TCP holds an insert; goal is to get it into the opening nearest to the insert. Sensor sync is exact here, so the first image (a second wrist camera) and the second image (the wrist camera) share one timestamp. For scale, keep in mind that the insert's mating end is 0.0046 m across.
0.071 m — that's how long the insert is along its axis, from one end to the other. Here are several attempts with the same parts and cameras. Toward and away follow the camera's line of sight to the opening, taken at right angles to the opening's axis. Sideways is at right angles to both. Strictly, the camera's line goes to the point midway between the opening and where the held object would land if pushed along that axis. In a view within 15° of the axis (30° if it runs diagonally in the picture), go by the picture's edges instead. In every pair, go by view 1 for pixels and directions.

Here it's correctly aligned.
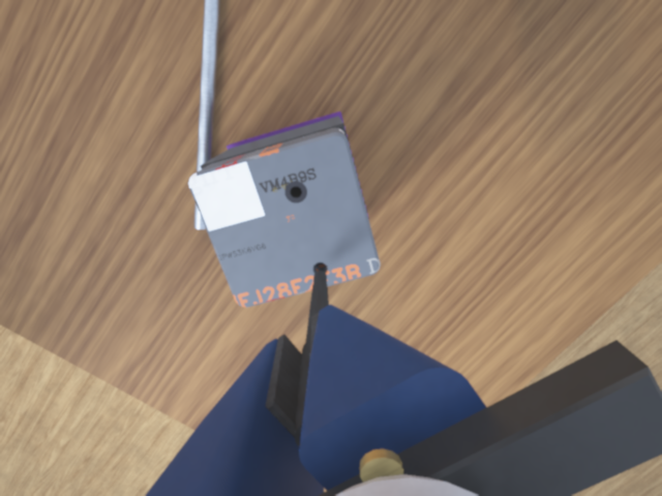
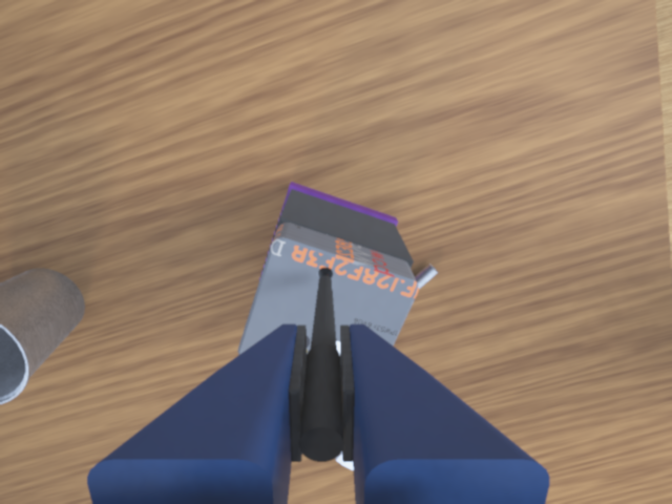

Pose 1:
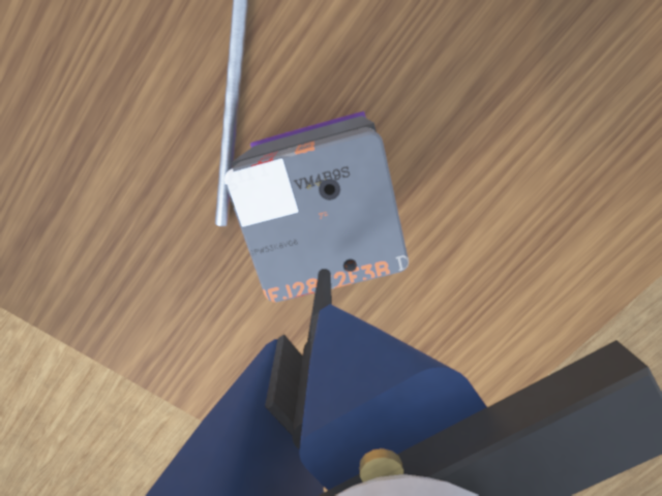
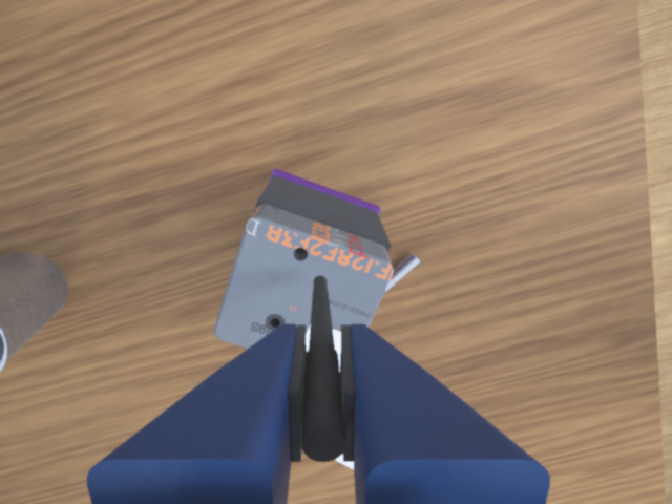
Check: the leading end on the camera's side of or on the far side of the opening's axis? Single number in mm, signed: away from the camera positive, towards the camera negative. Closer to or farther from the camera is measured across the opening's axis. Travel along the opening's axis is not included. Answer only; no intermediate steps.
-1.6

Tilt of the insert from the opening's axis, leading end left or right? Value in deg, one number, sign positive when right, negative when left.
2

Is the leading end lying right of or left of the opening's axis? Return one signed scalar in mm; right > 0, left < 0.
-9.3

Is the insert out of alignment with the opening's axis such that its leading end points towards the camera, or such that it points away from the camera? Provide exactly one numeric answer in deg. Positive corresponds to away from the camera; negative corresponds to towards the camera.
-1
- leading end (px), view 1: (324, 274)
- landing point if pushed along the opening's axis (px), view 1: (324, 263)
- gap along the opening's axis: 9.5 mm

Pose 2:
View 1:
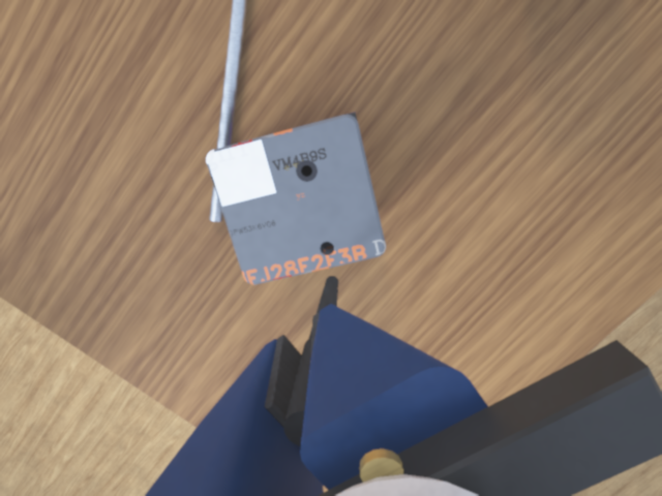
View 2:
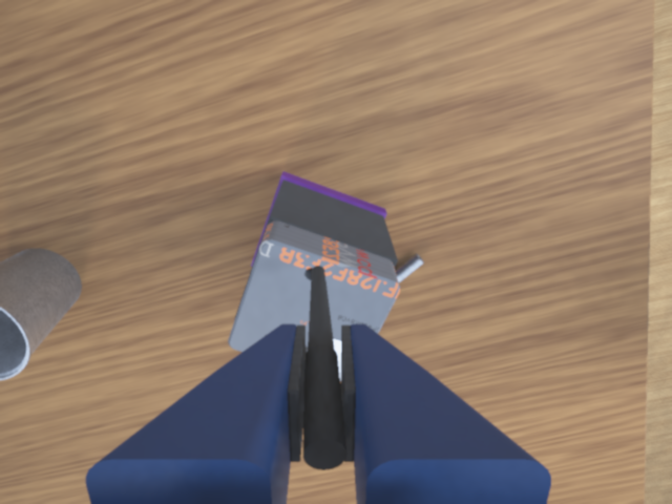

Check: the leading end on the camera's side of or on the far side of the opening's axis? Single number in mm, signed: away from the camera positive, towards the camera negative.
7.9

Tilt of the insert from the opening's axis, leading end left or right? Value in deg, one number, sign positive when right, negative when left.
2

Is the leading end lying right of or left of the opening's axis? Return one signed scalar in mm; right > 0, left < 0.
3.1

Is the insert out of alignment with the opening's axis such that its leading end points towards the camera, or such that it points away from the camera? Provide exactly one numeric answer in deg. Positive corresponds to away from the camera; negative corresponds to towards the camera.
-2
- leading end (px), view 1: (332, 281)
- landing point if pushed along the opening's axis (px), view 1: (333, 269)
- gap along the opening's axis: 12.4 mm

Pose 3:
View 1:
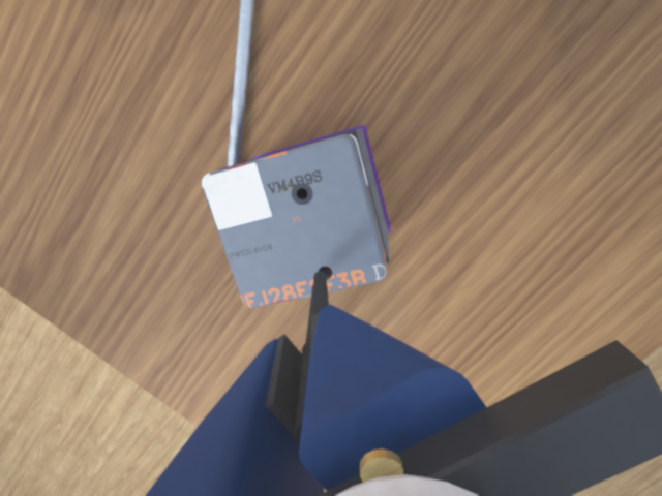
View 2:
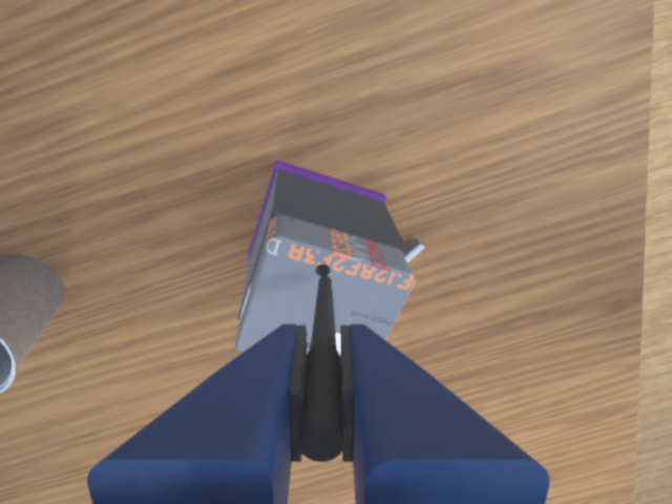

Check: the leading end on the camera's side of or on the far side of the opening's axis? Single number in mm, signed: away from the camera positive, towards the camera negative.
-0.2

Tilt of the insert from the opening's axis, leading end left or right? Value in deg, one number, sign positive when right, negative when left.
-8

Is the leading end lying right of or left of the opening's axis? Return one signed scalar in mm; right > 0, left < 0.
-1.2

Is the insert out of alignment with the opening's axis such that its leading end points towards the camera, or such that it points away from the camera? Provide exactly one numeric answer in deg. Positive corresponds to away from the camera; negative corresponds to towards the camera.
-1
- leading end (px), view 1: (320, 276)
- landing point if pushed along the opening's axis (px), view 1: (322, 271)
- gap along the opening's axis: 5.4 mm

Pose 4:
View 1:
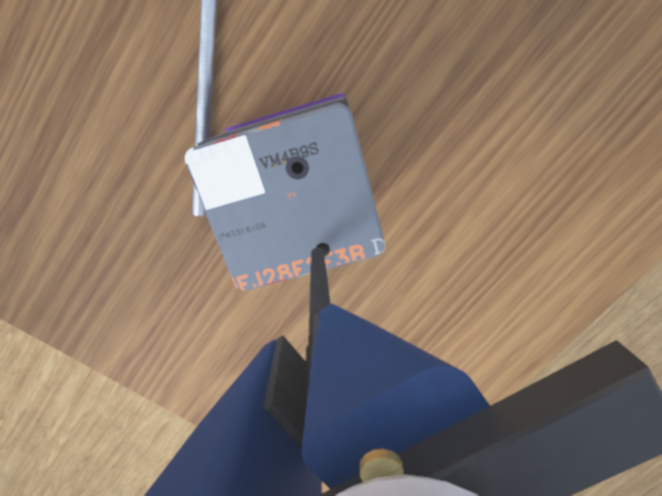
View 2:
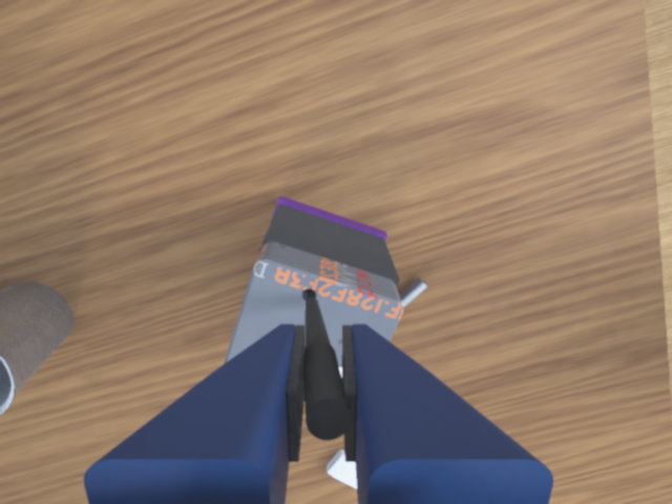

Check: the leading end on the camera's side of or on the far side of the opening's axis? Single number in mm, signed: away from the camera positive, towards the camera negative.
-0.3

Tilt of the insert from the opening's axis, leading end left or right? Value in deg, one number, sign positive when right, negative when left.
-3

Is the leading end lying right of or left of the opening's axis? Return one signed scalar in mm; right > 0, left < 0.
-1.7

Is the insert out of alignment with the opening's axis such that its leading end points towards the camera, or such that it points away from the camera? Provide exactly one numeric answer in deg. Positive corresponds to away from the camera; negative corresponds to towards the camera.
-11
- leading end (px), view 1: (317, 252)
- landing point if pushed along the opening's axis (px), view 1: (317, 248)
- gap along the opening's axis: 3.7 mm

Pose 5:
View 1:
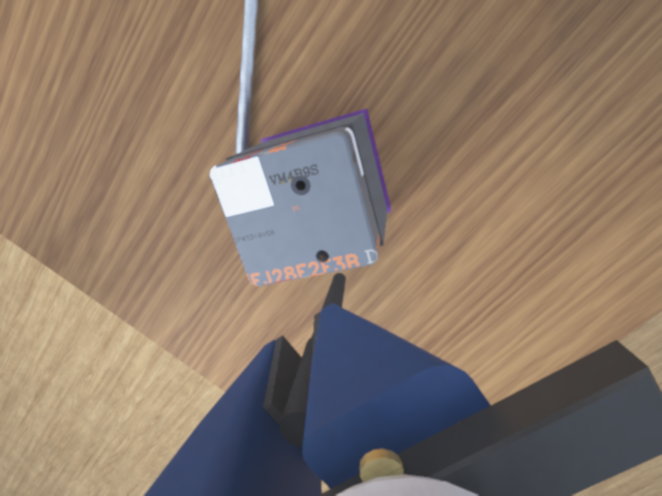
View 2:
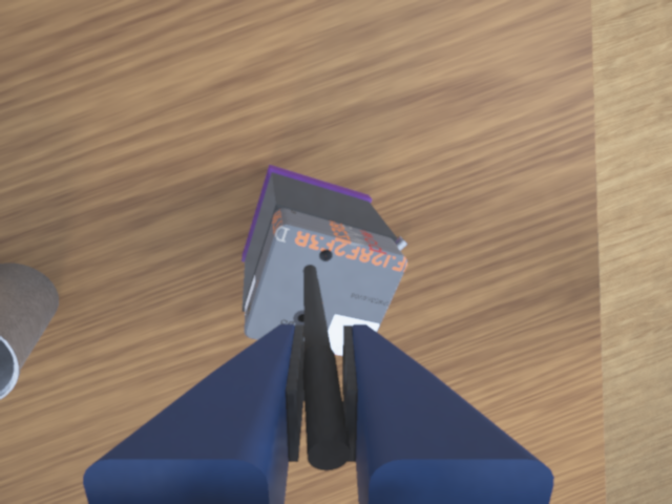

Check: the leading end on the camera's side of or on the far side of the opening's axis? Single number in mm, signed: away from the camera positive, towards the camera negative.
-4.1

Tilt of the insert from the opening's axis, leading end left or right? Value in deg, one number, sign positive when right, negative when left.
-1

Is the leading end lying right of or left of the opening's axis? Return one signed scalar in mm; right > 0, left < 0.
8.8

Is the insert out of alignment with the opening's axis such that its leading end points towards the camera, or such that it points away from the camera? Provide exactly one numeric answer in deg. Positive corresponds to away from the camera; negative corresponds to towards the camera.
4
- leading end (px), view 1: (339, 278)
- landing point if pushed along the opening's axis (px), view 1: (346, 255)
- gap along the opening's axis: 20.3 mm
